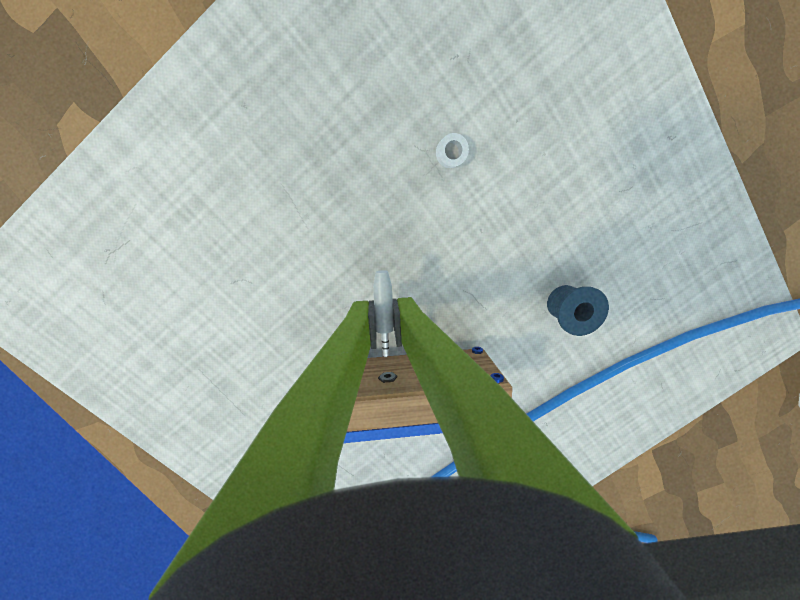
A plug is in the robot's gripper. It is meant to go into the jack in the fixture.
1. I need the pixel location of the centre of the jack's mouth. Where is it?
[387, 375]
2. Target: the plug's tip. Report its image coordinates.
[386, 355]
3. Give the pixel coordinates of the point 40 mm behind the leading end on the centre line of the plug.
[382, 278]
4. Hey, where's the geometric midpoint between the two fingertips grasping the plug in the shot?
[383, 314]
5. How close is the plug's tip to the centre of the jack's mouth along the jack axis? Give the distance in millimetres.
11.0 mm
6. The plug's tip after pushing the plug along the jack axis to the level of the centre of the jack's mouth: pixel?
[387, 375]
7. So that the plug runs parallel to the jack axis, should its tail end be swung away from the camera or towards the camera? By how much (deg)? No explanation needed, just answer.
away, 1.2°
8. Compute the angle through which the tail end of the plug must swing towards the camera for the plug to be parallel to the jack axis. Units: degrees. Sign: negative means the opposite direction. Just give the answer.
-1.2
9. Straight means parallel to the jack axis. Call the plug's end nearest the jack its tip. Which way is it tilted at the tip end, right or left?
left
